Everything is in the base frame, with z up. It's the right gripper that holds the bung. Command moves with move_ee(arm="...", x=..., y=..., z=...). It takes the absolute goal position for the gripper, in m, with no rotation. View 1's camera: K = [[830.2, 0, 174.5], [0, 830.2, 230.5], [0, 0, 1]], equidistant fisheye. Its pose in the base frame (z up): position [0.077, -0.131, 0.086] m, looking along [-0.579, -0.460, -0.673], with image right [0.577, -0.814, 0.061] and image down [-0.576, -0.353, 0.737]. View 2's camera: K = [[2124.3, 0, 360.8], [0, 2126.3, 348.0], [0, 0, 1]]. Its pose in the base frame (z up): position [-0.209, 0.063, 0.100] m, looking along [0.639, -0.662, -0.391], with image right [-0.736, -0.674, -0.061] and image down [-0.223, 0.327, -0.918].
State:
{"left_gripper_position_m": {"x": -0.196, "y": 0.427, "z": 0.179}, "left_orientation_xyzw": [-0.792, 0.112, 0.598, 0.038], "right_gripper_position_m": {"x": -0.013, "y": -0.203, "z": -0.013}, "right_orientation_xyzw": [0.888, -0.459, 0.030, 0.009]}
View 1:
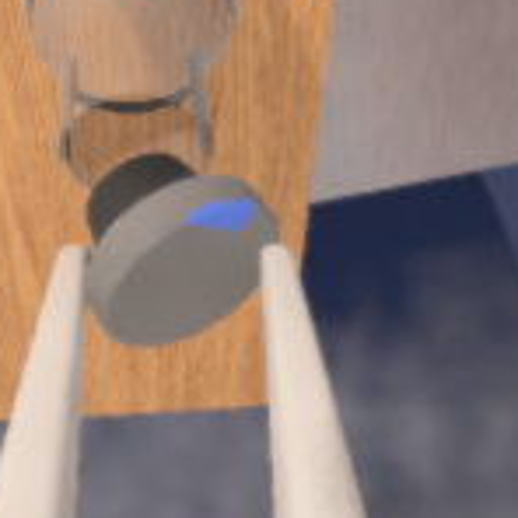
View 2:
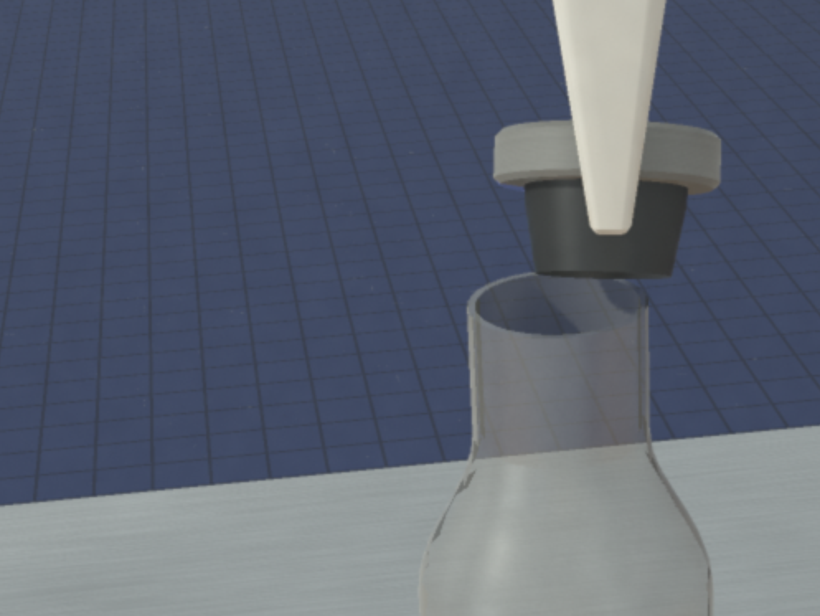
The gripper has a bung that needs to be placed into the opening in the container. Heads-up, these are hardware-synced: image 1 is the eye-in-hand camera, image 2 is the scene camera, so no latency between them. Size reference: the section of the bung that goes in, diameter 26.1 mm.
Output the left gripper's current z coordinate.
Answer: 0.179

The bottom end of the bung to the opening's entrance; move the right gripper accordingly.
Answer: move_ee(arm="right", x=-0.007, y=-0.199, z=-0.018)
